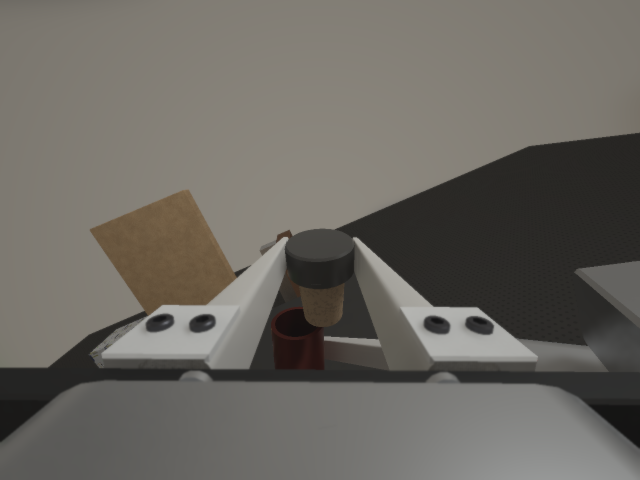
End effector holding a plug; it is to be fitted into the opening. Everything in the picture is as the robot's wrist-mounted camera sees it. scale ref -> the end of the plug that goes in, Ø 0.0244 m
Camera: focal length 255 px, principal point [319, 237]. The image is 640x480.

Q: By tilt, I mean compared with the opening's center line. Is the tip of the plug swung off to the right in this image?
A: Yes.
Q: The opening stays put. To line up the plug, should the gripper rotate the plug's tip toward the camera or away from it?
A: Rotate the tip 7° toward the camera.
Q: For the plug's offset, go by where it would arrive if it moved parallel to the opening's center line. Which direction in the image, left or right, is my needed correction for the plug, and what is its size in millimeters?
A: Left, 14.7 mm
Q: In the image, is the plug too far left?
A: No
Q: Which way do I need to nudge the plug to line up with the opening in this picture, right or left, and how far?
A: Left, 14.7 mm
